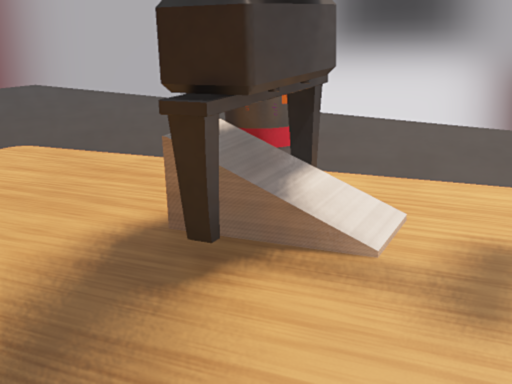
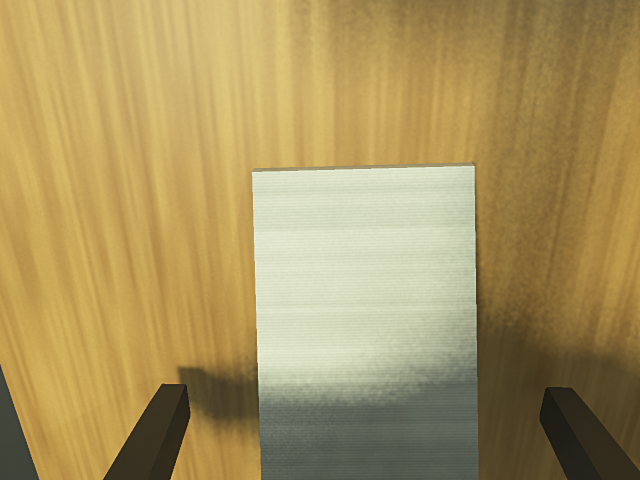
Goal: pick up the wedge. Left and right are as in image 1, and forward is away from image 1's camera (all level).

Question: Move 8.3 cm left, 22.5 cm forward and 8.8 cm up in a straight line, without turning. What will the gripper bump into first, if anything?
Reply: The wedge
